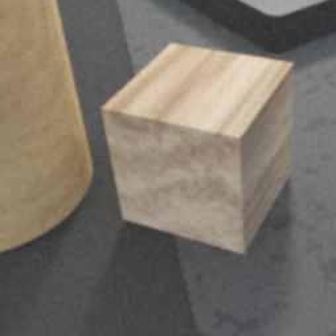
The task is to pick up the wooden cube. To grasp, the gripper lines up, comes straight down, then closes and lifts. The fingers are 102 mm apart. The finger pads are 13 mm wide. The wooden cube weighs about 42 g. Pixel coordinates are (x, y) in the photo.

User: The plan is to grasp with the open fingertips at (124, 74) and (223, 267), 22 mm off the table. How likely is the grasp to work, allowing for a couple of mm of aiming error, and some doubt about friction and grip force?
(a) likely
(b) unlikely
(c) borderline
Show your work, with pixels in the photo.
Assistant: Way in: clear.
The fingers overlap it by 19 mm from their tips.
They meet a corner or a slope.
That's too steep for friction to hold.
Answer: b
